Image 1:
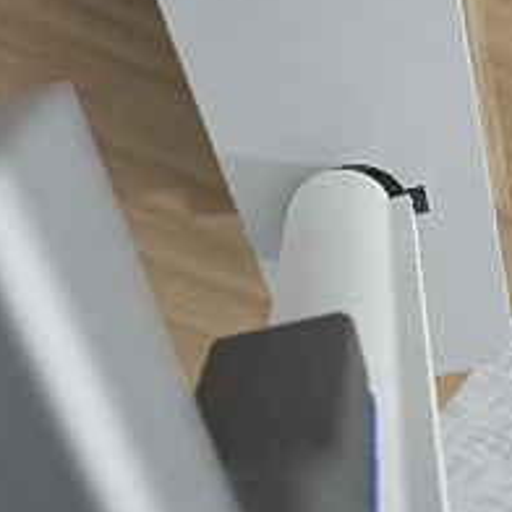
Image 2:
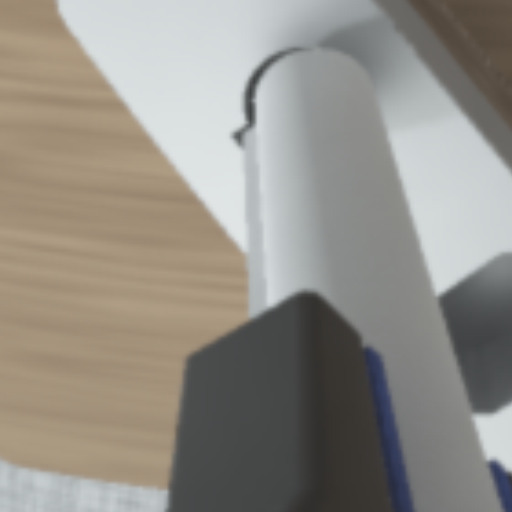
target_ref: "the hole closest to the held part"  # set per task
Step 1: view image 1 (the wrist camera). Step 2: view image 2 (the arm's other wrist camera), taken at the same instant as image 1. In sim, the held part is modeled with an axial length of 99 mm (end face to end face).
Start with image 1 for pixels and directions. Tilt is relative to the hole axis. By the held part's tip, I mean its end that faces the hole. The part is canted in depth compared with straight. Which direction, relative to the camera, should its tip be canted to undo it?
Toward the camera

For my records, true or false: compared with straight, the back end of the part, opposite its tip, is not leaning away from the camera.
True

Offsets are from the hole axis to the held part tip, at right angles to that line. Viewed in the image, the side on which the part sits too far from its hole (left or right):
Left

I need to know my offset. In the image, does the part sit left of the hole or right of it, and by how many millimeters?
Left of it, 2.1 mm

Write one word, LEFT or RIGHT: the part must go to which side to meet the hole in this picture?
RIGHT
